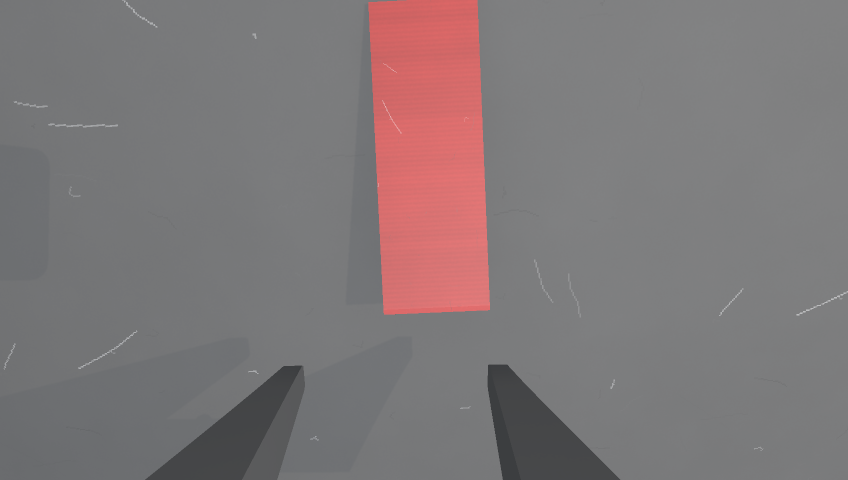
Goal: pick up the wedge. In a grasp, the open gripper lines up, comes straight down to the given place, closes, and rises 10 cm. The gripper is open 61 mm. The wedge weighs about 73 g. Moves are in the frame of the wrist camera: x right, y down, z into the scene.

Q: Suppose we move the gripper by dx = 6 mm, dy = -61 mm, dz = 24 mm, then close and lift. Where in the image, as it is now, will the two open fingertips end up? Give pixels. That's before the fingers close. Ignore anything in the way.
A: (334, 198) and (495, 197)

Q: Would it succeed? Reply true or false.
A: true

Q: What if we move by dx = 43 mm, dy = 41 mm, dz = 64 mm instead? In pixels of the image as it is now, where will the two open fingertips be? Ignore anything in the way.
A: (431, 429) and (565, 428)

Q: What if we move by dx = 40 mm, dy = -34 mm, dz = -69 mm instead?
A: (426, 295) and (730, 293)

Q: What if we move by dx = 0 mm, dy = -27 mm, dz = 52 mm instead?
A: (331, 282) and (473, 281)

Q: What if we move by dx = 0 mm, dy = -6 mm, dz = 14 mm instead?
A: (311, 348) and (482, 347)

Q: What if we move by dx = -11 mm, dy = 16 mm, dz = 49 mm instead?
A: (303, 383) and (447, 382)

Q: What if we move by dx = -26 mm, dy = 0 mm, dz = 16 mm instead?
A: (243, 364) and (411, 363)

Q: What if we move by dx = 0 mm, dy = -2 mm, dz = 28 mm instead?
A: (320, 350) and (478, 349)
